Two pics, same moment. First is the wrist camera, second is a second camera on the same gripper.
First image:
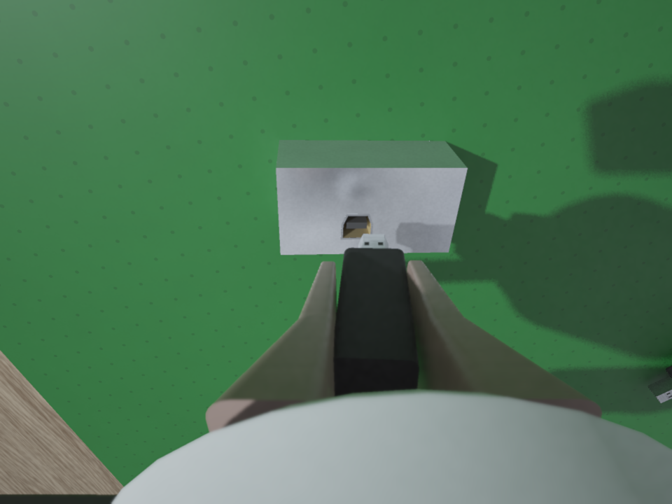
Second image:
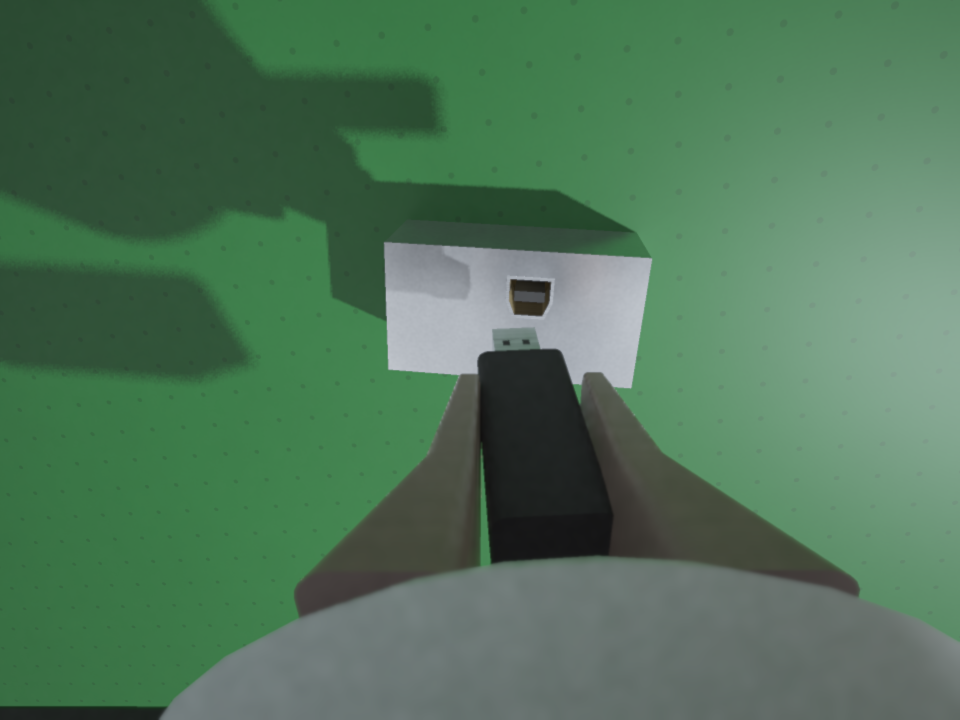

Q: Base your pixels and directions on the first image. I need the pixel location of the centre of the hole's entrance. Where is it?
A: [357, 226]

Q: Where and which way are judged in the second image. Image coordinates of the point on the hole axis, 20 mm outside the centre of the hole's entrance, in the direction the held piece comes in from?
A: [526, 334]

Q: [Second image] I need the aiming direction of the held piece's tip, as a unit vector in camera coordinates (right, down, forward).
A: [-0.05, -0.51, 0.86]

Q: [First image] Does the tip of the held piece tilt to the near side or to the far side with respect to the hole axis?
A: far side

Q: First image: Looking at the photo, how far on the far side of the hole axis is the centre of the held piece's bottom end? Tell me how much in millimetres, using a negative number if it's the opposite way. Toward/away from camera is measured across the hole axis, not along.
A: -3

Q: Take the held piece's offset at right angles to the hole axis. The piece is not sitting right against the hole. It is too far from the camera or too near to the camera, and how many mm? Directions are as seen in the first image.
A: Too near to the camera, by 3 mm.

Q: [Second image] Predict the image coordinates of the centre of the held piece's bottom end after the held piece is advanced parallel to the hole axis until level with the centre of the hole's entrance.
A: [516, 314]

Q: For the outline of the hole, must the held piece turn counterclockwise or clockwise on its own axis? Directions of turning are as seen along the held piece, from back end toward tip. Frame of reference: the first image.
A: clockwise

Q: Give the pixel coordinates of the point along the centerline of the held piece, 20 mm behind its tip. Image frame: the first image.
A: [373, 287]

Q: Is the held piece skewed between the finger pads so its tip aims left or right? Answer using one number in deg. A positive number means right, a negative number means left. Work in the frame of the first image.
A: 4

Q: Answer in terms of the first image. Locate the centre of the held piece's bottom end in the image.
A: [373, 245]

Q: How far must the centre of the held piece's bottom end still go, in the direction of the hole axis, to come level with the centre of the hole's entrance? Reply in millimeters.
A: 16 mm

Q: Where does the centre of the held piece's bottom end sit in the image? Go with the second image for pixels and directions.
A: [513, 344]

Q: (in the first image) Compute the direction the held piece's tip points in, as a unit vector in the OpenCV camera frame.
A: [0.08, -0.48, 0.87]

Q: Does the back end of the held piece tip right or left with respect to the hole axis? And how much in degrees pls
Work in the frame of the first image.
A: 7° left

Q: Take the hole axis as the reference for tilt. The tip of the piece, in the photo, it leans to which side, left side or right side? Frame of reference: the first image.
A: right

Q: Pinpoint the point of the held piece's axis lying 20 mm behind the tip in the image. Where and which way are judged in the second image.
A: [524, 406]

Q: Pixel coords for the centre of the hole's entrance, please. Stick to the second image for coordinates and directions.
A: [529, 298]

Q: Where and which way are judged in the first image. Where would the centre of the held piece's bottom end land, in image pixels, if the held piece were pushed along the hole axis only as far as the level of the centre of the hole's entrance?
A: [365, 216]

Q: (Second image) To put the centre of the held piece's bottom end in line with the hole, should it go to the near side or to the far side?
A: near side

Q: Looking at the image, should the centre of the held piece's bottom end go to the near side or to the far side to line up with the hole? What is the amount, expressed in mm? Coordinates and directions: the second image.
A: 4 mm to the near side
